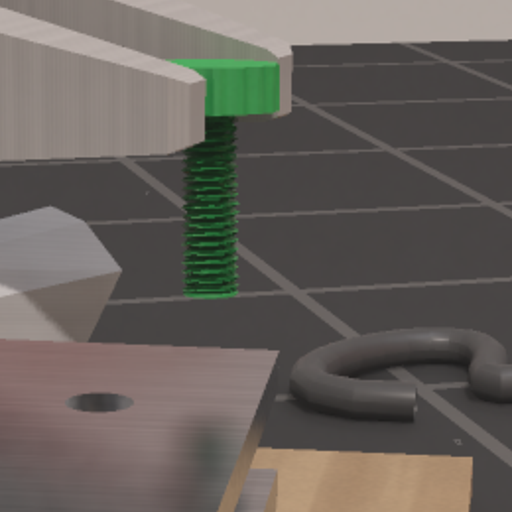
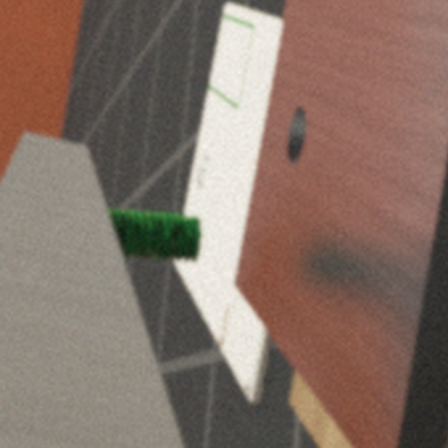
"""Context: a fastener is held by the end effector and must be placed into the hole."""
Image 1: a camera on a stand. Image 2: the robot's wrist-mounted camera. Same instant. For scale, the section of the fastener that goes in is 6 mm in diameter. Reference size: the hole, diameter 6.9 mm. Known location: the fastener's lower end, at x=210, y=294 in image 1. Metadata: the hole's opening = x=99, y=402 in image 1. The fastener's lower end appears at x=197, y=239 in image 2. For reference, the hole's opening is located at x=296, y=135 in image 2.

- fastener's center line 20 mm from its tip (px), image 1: x=209, y=102
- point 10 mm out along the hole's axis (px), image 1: x=98, y=304
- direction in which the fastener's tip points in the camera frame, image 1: [-0.01, 0.98, 0.21]
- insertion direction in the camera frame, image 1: [-0.02, 0.96, 0.29]
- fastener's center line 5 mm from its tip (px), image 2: x=158, y=236
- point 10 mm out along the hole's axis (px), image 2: x=216, y=120
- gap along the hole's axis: 0.007 m
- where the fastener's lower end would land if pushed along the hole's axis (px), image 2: x=254, y=249
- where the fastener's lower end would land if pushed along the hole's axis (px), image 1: x=209, y=363

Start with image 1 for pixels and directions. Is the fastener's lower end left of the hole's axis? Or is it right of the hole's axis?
right

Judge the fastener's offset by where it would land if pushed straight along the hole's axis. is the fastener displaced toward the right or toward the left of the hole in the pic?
toward the right

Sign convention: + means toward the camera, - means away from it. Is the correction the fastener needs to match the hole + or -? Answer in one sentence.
The correction is +.

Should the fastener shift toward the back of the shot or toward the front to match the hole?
Toward the front

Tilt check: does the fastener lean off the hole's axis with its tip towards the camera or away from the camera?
towards

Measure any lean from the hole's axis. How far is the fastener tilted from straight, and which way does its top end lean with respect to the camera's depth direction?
5 degrees, top end away from the camera
